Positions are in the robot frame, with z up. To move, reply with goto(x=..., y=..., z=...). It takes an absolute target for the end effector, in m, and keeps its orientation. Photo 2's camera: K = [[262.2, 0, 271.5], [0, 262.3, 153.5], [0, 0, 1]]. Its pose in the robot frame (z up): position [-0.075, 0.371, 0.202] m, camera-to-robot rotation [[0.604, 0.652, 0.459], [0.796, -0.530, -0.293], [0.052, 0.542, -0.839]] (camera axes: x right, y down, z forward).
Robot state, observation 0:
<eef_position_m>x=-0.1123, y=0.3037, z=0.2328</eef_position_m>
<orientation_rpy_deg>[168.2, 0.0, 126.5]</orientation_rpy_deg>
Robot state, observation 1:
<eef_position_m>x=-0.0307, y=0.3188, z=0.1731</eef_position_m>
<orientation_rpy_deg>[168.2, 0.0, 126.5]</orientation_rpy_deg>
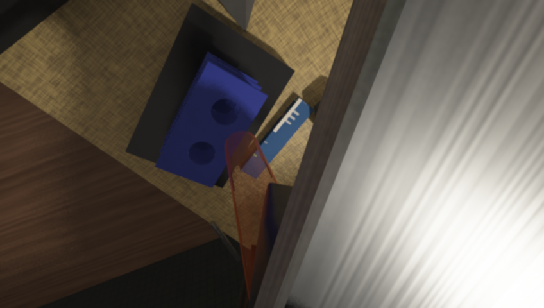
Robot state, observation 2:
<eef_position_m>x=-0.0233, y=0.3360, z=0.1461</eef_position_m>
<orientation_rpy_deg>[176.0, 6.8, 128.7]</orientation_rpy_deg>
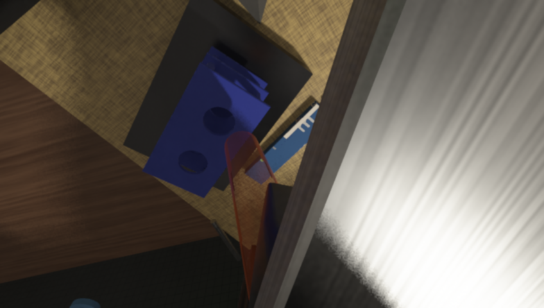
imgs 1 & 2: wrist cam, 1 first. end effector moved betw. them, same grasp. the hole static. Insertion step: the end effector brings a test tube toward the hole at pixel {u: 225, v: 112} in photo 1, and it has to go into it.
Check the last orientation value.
[176.0, 6.8, 128.7]
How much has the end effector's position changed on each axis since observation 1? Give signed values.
x=0.0074, y=0.0172, z=-0.0270
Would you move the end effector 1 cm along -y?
goto(x=-0.0233, y=0.3260, z=0.1461)
